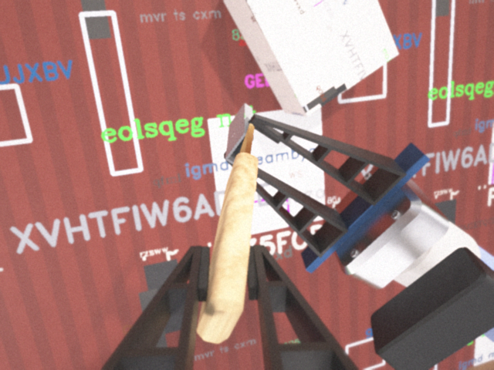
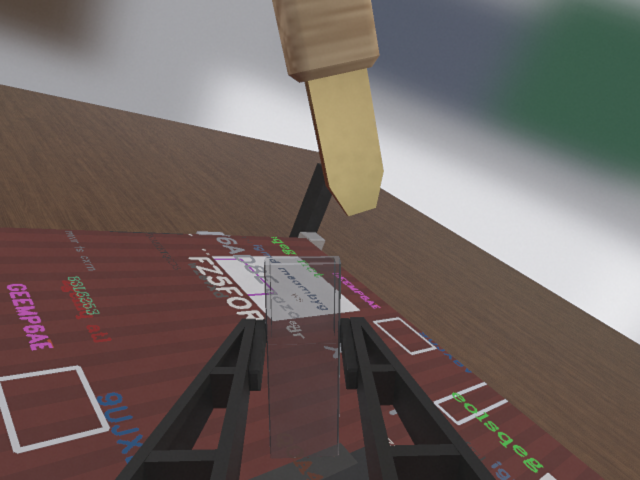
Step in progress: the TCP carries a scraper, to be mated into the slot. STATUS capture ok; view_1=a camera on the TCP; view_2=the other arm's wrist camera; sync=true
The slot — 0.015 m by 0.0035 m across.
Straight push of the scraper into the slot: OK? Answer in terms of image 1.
No. Swing the scraper's back end 5 degrees right and 11 degrees towards the camera, pivoting on its tip. Twist it 18 degrees clockwise, as seen from its back end. Shift the scraper 4 mm left and 14 mm away from the camera. Then slide it straight in.
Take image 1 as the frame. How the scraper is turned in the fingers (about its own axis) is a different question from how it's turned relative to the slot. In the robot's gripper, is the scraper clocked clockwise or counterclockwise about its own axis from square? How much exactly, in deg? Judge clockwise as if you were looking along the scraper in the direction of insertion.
15 degrees clockwise
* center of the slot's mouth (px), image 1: (239,149)
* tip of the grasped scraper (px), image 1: (248,130)
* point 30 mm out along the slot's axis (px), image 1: (238,176)
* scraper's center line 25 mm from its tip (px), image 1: (243,161)
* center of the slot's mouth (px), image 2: (302,260)
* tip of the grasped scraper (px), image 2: (361,211)
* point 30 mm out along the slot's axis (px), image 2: (301,126)
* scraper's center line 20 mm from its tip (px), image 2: (345,125)
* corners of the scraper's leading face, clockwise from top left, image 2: (346,215), (373,206), (375,207), (348,216)
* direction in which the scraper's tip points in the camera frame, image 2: [0.20, 0.93, 0.31]
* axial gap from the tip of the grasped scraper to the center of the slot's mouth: 10 mm
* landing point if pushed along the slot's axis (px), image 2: (360,253)
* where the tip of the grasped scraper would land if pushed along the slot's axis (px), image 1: (248,122)
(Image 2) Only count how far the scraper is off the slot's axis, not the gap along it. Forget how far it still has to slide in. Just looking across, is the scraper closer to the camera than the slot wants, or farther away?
farther away
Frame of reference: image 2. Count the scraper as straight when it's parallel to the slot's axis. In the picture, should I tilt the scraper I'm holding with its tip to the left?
Yes
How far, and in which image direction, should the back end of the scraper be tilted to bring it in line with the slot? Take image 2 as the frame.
12° to the right
